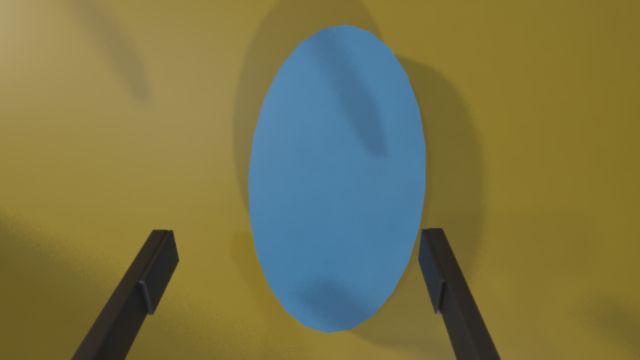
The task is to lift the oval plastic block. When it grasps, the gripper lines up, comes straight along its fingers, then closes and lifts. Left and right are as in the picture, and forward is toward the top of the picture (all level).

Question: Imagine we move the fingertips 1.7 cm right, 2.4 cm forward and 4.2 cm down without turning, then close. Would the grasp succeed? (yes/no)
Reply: yes

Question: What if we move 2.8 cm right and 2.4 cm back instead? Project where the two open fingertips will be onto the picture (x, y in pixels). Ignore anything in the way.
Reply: (252, 309) and (494, 308)

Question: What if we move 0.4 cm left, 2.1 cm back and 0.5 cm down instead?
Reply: (170, 297) and (404, 296)

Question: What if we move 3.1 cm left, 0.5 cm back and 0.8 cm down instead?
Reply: (104, 253) and (334, 252)

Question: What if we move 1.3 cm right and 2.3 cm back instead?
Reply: (211, 306) and (453, 305)

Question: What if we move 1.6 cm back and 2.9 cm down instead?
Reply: (201, 268) and (405, 267)

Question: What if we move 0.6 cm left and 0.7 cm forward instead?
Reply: (160, 225) and (403, 224)

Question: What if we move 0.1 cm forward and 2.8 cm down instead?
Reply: (199, 230) and (404, 229)
